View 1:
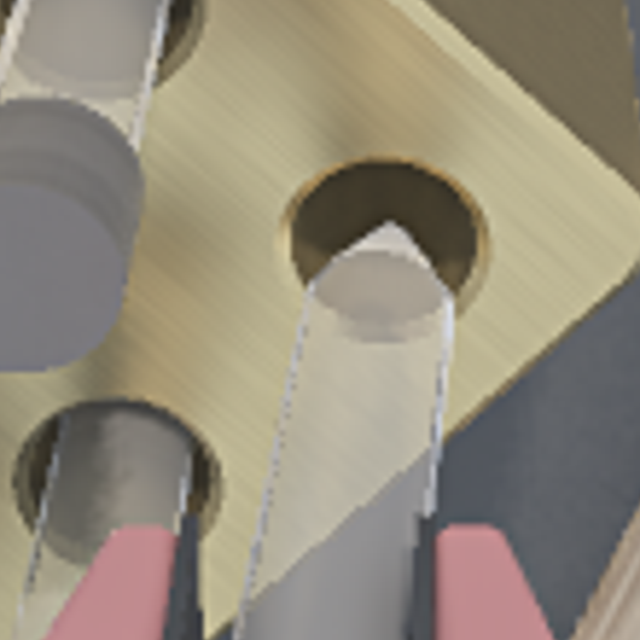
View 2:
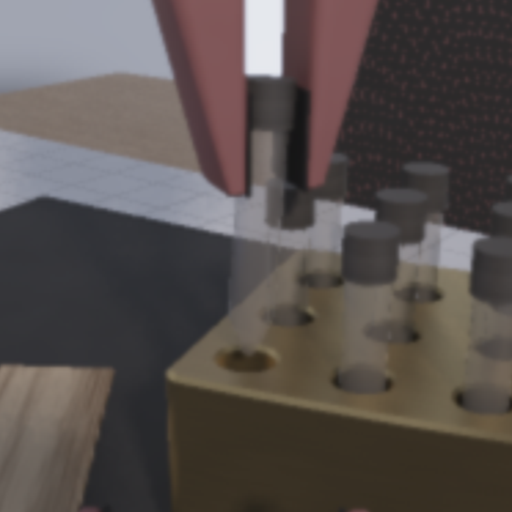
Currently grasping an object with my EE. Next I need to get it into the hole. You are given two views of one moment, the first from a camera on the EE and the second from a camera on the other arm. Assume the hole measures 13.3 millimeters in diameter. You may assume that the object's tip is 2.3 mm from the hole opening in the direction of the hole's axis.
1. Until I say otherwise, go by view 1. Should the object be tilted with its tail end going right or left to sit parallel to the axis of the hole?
right
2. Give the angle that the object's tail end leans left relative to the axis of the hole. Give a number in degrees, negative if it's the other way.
4
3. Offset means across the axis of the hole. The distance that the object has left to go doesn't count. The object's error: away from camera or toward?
Toward the camera.
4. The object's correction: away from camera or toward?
Away from the camera.
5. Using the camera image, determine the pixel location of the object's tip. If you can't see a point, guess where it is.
[390, 240]
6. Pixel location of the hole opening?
[383, 250]
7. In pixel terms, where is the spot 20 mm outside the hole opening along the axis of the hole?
[375, 419]
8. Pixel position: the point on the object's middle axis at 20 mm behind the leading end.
[361, 416]
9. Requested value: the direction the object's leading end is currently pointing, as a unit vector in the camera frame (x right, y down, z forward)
[0.05, -0.33, 0.94]
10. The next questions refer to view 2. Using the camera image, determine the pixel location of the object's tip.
[248, 353]
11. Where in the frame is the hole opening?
[246, 358]
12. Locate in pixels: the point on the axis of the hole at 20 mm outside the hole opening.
[247, 276]
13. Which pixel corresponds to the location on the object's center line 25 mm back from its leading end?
[255, 247]
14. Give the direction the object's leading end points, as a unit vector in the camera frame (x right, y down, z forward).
[-0.08, 0.97, 0.24]
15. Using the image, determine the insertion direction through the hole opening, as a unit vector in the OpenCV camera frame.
[-0.03, 0.96, 0.28]
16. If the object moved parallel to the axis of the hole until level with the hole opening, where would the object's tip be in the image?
[248, 362]
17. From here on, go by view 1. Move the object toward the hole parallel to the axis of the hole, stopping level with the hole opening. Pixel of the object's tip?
[391, 222]
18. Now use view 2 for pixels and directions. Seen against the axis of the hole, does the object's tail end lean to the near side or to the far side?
far side
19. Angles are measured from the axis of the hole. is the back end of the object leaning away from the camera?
yes
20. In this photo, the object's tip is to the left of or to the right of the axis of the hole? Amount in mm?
0.4 mm right
